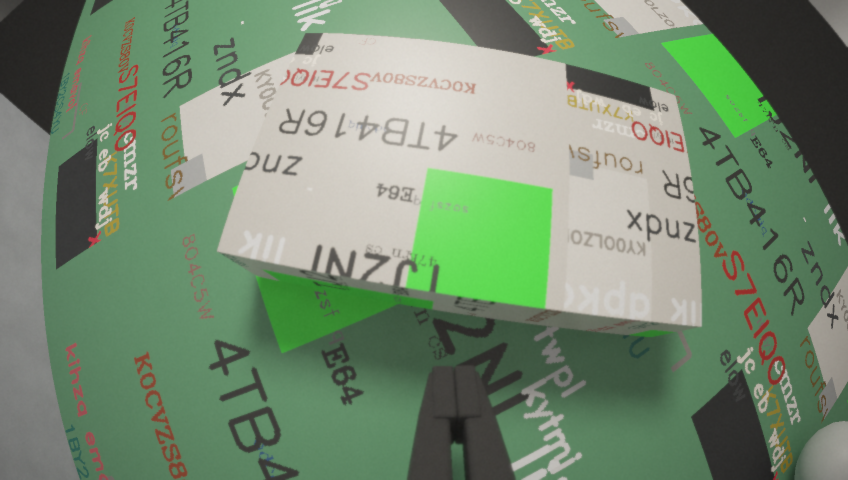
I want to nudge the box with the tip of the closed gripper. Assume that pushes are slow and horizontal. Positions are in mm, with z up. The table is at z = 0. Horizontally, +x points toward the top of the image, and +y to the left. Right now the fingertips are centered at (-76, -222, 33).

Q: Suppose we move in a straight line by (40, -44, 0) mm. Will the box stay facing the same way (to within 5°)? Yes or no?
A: No

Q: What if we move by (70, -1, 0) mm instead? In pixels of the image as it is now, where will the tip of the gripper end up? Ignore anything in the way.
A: (451, 191)
